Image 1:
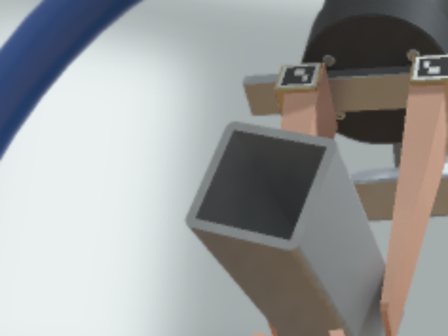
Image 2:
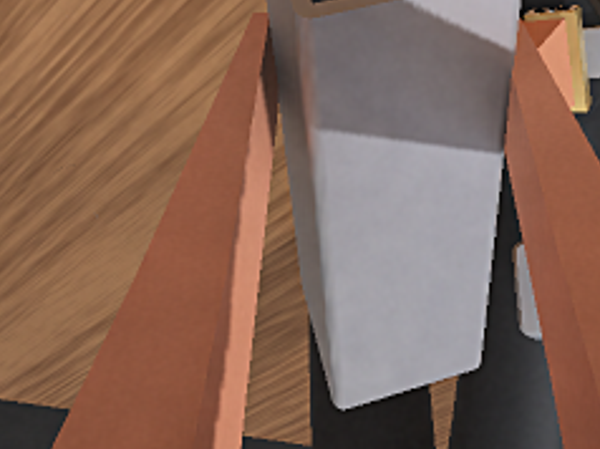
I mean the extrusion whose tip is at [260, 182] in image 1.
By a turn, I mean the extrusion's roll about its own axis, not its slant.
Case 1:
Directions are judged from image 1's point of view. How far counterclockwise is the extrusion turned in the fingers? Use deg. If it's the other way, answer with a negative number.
-14.6

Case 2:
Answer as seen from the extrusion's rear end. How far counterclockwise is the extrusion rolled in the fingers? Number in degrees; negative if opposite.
14.6
